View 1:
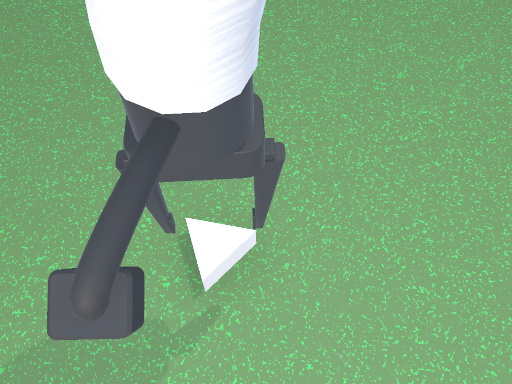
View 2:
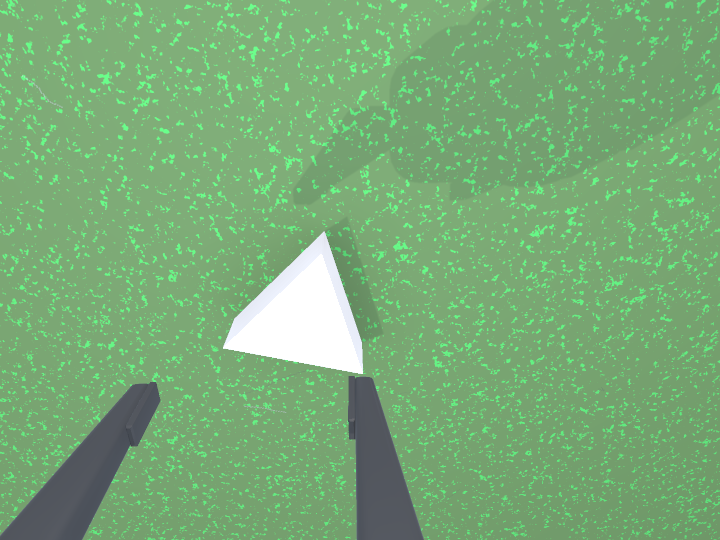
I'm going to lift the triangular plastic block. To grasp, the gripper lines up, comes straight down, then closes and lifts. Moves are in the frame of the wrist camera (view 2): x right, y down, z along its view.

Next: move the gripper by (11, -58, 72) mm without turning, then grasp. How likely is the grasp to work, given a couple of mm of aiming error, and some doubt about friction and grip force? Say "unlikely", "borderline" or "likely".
unlikely

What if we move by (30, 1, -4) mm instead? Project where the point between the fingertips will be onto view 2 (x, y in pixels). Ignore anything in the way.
(352, 395)

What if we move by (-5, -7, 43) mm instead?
(264, 344)

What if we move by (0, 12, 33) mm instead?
(272, 400)

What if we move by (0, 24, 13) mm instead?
(261, 451)

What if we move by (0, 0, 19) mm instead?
(263, 375)

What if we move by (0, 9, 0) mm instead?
(253, 417)

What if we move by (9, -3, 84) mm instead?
(310, 339)

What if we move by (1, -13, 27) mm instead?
(272, 333)
